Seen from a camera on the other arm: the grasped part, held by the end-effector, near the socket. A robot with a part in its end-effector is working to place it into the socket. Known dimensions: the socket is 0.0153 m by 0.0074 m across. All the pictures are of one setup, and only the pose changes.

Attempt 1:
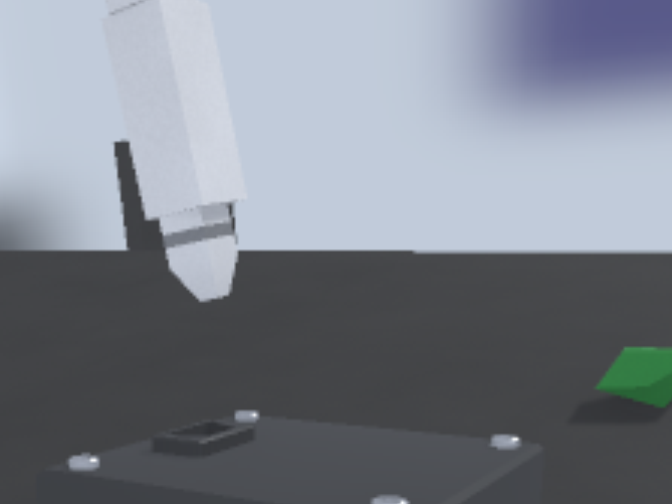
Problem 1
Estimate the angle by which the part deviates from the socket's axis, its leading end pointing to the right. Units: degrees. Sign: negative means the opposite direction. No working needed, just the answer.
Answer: +12
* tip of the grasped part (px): (216, 297)
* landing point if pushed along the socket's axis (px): (217, 425)

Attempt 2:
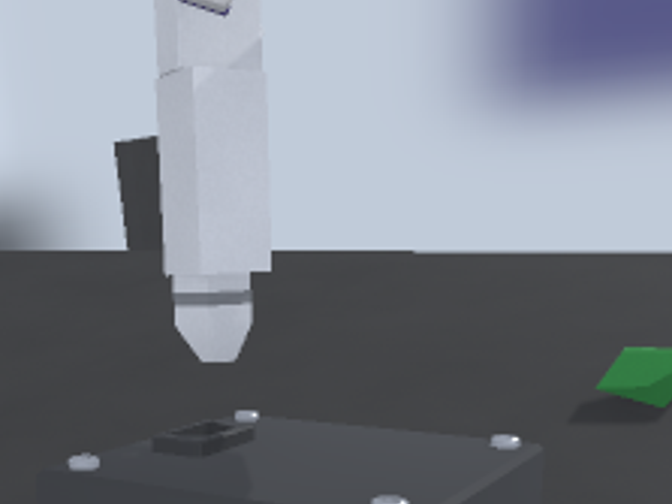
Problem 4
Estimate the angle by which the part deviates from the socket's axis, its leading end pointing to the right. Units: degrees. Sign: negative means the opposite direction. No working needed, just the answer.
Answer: +2
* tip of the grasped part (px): (221, 361)
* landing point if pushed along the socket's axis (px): (221, 426)

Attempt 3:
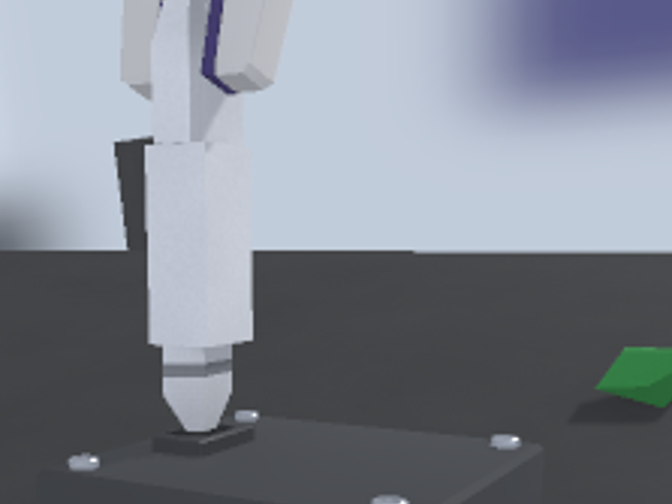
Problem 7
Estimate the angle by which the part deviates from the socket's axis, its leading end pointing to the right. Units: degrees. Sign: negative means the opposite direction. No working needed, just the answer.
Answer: 0
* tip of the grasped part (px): (203, 428)
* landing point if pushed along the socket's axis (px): (203, 429)
